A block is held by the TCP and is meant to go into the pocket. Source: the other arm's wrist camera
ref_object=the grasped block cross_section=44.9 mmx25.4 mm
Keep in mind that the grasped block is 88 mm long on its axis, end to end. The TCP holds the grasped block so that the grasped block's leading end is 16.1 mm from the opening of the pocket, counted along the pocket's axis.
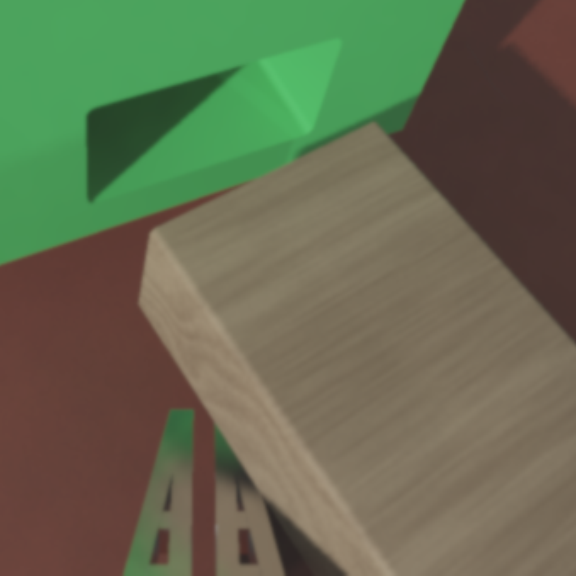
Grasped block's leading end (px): (257, 213)
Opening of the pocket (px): (212, 122)
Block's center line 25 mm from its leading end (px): (348, 332)
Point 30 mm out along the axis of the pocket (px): (295, 265)
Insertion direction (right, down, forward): [-0.42, -0.76, 0.49]
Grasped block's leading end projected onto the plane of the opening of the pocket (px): (216, 142)
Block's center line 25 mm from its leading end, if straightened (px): (330, 340)

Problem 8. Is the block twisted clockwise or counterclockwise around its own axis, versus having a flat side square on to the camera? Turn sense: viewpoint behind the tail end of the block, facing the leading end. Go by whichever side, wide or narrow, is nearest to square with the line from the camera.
Clockwise

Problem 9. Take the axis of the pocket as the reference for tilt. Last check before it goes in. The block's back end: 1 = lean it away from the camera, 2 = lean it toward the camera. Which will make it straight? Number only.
2

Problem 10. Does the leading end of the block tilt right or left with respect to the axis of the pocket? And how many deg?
7 degrees left

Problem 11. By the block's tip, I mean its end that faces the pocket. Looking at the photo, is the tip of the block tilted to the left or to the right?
To the left.

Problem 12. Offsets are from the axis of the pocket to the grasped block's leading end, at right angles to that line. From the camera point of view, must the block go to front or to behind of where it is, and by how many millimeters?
To front, 6 mm

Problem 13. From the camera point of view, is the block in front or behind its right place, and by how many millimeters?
Behind, 6 mm
